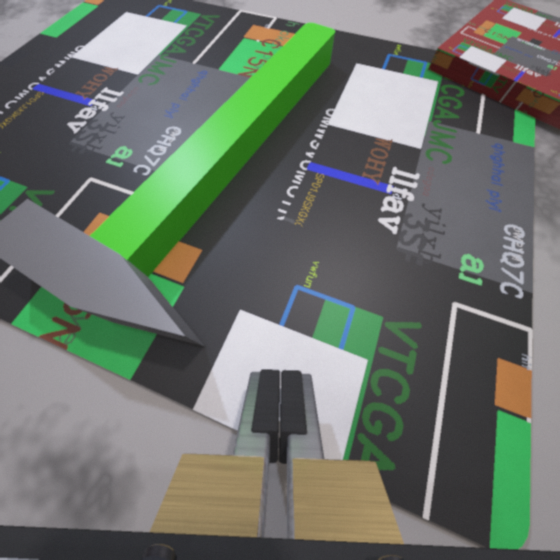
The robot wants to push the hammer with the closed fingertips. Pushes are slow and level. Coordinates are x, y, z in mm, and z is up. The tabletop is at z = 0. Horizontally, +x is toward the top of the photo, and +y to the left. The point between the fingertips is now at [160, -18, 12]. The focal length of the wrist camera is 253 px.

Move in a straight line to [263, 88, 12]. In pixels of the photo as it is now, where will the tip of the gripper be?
[80, 172]

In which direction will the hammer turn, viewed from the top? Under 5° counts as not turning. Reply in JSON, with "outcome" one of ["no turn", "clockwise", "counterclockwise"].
{"outcome": "counterclockwise"}

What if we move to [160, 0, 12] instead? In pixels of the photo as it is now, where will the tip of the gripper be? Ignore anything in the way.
[232, 383]
